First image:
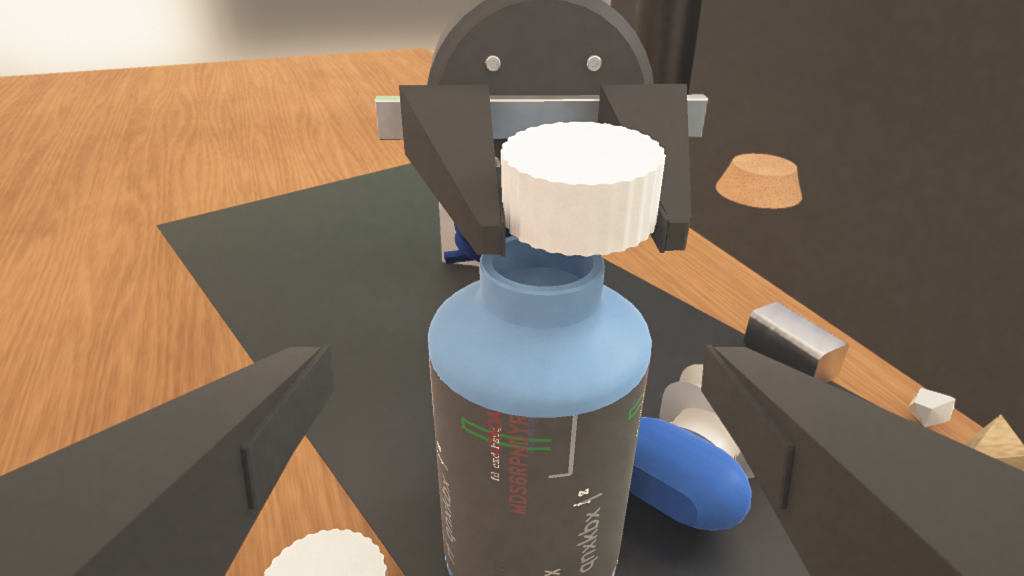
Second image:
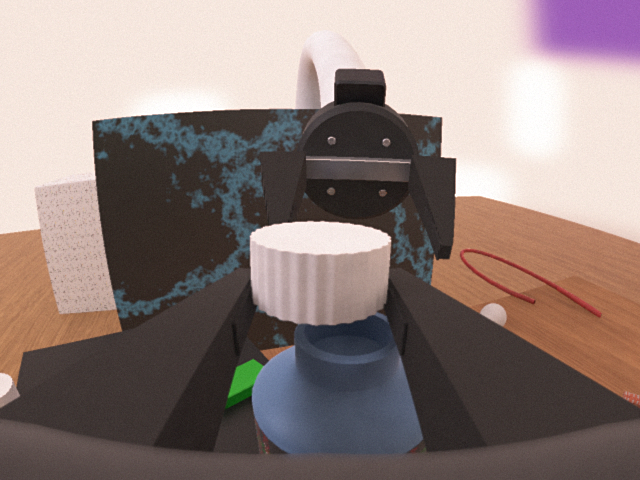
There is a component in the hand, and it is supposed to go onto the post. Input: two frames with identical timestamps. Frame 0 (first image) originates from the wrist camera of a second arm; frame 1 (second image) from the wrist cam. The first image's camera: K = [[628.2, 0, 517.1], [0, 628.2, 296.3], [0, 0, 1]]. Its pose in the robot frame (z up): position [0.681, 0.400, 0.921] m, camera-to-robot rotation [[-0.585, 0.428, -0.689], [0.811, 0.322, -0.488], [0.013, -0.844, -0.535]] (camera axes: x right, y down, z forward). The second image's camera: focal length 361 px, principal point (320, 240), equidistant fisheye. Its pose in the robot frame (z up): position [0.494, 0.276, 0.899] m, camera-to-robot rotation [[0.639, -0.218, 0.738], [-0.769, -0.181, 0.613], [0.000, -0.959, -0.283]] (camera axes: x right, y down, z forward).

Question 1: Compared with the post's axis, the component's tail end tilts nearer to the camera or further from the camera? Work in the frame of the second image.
further
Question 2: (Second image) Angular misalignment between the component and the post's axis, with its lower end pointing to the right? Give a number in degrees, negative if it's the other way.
-1
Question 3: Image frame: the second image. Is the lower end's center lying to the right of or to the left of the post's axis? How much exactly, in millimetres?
left, 8.3 mm
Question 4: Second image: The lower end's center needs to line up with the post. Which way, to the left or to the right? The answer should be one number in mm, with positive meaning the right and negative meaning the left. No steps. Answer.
8.3
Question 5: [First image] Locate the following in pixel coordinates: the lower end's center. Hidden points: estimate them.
(578, 216)
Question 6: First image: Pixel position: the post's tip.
(542, 259)
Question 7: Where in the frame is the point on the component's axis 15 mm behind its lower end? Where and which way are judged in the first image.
(581, 156)
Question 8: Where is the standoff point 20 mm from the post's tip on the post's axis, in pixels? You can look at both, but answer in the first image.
(545, 183)
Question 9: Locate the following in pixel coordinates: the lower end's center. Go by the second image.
(319, 294)
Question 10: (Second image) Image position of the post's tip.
(348, 330)
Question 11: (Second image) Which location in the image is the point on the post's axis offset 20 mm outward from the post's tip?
(350, 265)
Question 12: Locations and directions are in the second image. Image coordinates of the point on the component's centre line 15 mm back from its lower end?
(320, 240)
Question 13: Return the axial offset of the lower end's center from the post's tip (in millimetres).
11.5 mm
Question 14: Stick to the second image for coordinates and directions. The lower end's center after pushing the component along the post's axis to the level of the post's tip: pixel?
(319, 331)
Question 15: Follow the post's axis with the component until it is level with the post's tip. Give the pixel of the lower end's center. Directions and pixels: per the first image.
(575, 258)
